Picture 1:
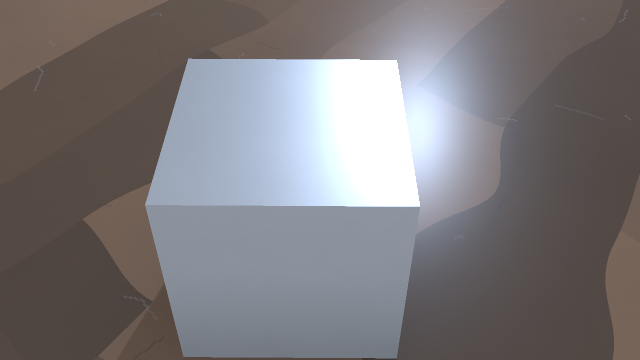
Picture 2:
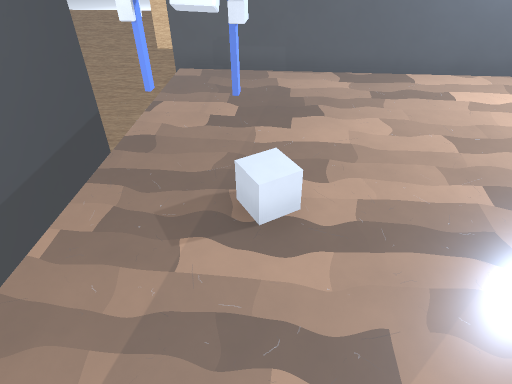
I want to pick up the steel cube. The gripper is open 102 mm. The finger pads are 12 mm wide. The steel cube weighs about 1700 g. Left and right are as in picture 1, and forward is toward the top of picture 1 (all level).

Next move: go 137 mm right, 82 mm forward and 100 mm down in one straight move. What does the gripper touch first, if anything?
The steel cube
